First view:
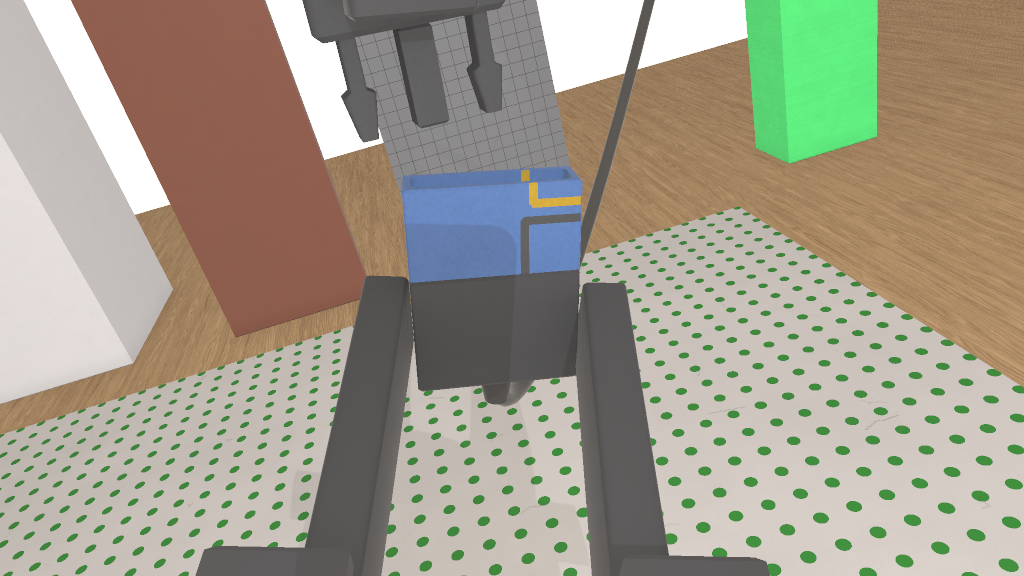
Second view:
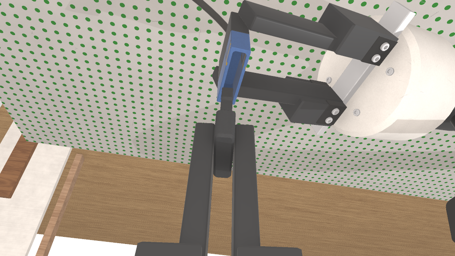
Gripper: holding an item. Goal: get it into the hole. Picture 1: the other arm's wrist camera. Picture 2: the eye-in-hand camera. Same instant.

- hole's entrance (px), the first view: [490, 177]
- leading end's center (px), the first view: [431, 123]
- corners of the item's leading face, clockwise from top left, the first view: [359, 136], [493, 105], [502, 110], [363, 142]
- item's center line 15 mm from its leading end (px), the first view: [412, 31]
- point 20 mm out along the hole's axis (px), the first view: [487, 61]
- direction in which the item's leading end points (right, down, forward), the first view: [0.15, 0.88, 0.45]
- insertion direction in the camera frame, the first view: [0.01, 0.90, 0.44]
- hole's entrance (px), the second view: [232, 78]
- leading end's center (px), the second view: [226, 106]
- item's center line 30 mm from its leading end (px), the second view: [223, 158]
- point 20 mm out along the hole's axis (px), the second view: [232, 103]
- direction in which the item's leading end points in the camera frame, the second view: [0.05, -0.76, 0.65]
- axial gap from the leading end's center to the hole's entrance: 10 mm
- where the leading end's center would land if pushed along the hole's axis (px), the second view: [226, 94]
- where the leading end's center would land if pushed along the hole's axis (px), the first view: [434, 179]
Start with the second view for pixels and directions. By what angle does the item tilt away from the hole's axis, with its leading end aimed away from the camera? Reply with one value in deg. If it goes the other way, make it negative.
-8
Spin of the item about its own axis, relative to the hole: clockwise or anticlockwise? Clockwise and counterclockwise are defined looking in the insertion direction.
anticlockwise
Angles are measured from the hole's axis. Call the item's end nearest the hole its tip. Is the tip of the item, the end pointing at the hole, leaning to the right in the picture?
Yes
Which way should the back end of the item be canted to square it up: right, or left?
It should be canted right.
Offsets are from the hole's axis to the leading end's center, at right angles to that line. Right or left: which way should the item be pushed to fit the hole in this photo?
It should be pushed to the right.
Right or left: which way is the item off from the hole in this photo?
It's off to the left.
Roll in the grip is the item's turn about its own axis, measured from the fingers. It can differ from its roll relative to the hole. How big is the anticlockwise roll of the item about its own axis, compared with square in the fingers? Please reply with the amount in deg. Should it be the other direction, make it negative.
0
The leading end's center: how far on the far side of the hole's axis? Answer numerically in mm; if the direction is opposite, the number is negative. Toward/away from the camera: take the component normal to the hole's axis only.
+9
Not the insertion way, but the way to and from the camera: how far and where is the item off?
9 mm too far from the camera
